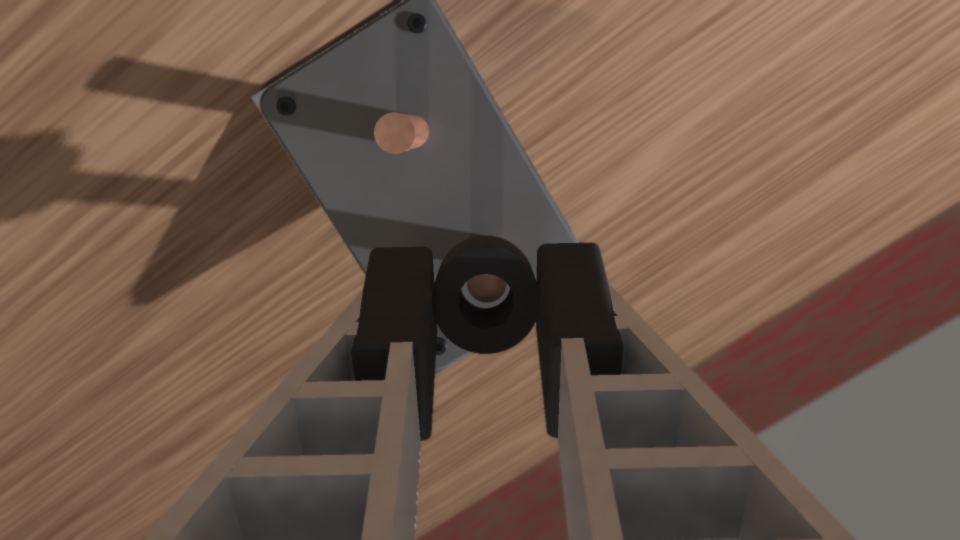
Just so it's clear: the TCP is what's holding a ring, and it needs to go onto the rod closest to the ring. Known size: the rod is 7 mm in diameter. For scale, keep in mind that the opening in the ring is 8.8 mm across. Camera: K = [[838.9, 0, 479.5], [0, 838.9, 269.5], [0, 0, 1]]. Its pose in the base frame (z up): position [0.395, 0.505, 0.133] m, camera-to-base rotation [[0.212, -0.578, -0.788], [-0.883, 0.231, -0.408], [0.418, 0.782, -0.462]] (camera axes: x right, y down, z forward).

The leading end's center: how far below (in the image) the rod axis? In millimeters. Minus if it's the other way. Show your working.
Leading end at (485, 283), rod at (486, 283)
Gap along the axis ≈ 0.2 mm
Pushed straight on, it lands at (485, 283)
Its miss has a component of 0.0 px up in the image
Scale that way ≈ 5.61 px/mm
Offset = 0.0 / 5.61 = 0.0 mm
Final answer: 0.0
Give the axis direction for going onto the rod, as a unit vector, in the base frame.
[-0.68, -0.44, -0.59]
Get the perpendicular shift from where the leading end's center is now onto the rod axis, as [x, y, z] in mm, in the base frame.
[0.0, -0.2, 0.1]
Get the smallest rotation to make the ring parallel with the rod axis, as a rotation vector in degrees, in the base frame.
[0, 0, 0]
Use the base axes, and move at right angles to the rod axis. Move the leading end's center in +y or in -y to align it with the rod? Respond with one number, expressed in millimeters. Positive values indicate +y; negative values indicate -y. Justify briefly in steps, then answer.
Move right ≈ 0.2 mm, along [0.21, -0.88, 0.42]
Move down in the image ≈ 0.0 mm, along [-0.70, 0.16, 0.69]
y: 0.2 × -0.88 + 0.0 × 0.16 = -0.2 mm
Final answer: -0.2
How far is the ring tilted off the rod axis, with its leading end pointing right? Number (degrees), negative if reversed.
0
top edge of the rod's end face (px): (486, 263)
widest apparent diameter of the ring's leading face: 97 px
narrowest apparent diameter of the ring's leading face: 95 px
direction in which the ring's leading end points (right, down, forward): [0.00, -0.17, 0.99]
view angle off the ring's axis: 11°
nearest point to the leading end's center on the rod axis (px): (486, 283)
